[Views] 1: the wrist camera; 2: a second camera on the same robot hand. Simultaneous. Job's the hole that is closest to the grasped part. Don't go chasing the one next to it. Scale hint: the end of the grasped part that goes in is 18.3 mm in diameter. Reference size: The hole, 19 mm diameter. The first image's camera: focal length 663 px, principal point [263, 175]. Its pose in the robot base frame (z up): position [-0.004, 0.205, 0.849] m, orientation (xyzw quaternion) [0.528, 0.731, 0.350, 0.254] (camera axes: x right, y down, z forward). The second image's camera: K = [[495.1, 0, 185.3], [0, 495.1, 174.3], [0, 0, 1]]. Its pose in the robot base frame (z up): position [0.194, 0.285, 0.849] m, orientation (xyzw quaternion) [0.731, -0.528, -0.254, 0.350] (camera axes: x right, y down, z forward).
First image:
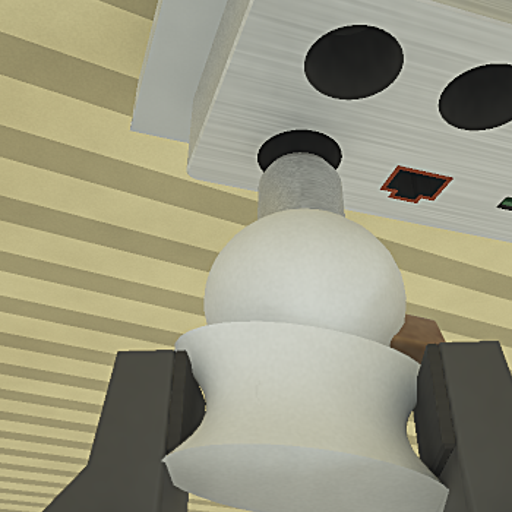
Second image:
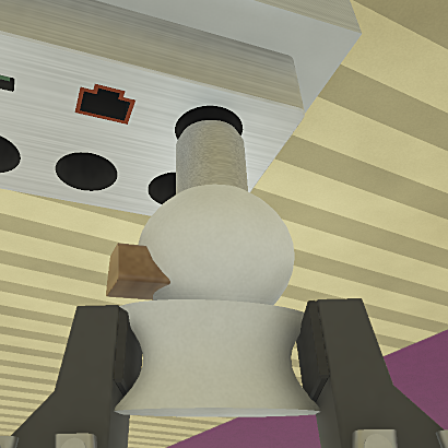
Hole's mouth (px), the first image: [299, 158]
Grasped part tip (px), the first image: [299, 178]
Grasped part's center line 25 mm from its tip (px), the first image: [302, 264]
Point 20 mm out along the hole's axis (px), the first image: [302, 232]
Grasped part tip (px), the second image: [209, 136]
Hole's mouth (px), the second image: [208, 130]
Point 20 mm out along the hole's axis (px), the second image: [210, 187]
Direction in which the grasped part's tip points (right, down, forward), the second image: [-0.01, -0.87, 0.49]
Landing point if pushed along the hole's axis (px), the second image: [209, 125]
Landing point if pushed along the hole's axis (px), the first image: [299, 164]
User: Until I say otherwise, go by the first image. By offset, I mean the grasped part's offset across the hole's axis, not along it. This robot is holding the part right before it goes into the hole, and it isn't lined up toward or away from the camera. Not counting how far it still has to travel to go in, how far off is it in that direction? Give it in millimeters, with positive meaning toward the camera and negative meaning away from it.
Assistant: -2 mm
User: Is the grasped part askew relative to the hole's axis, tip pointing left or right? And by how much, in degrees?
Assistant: 0.2° right
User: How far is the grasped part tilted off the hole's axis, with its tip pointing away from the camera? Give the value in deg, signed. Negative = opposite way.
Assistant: 9.2
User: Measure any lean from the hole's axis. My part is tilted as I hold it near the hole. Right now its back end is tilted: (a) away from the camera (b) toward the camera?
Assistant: b
